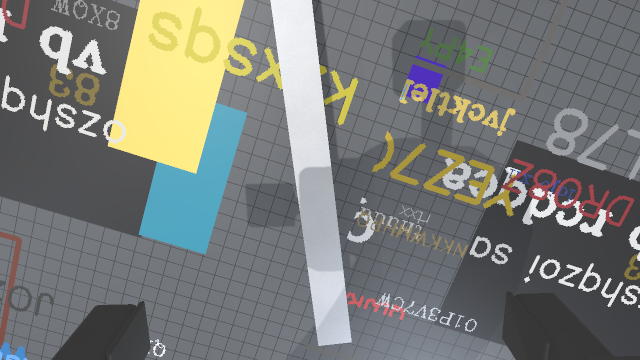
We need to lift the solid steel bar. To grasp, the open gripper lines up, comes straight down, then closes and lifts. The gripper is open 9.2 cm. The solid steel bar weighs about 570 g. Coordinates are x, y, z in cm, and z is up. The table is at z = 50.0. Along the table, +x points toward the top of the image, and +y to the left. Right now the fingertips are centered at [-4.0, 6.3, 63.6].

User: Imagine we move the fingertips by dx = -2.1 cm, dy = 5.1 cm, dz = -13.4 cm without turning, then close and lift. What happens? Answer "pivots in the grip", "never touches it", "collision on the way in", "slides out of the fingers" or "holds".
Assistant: collision on the way in

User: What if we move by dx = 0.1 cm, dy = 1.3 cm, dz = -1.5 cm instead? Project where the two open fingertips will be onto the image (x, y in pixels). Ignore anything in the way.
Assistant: [118, 291] and [438, 283]
